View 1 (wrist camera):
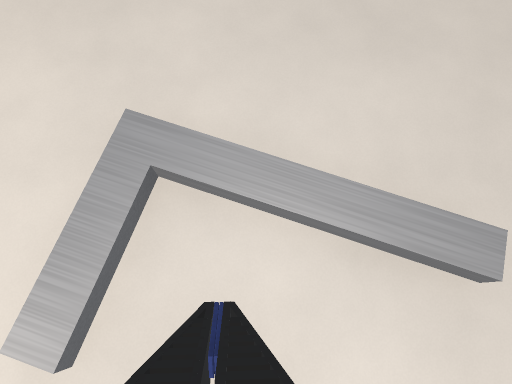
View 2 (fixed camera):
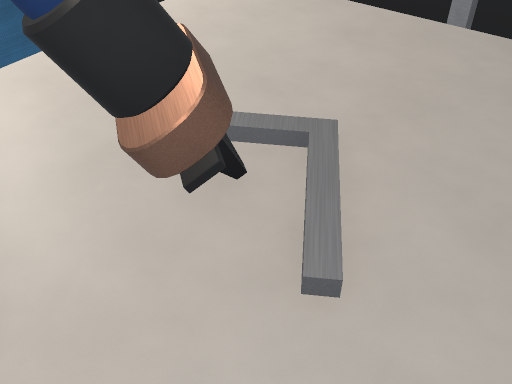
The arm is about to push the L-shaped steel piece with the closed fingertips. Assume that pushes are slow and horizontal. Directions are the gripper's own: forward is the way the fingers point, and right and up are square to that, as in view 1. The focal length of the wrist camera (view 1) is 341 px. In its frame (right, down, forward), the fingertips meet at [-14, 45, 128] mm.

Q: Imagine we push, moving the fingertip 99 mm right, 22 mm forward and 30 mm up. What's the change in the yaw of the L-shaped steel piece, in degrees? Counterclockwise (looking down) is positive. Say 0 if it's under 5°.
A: 12
